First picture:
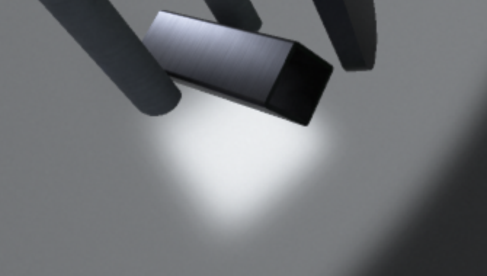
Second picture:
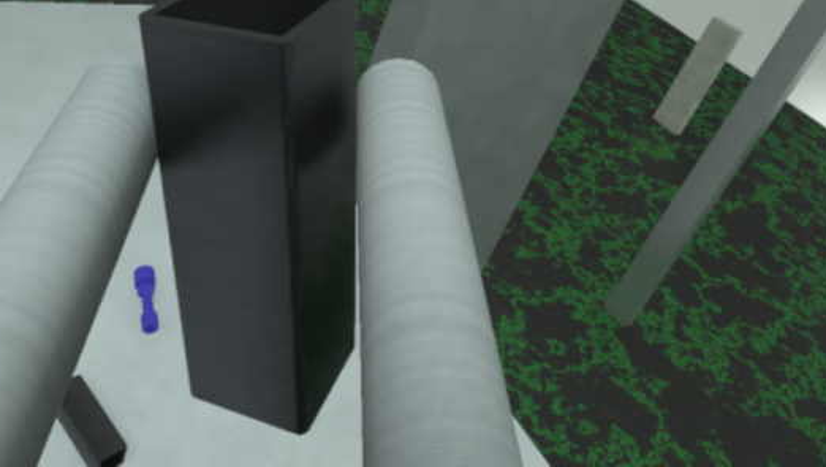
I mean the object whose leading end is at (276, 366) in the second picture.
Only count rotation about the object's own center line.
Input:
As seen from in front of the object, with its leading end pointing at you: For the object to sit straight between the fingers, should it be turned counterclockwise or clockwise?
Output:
Clockwise

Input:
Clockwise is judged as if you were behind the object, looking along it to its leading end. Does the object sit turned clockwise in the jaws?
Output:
Yes

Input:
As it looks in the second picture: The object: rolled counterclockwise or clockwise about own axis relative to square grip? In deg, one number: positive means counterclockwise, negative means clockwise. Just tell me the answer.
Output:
-23

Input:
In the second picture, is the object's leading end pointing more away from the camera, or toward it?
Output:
Away
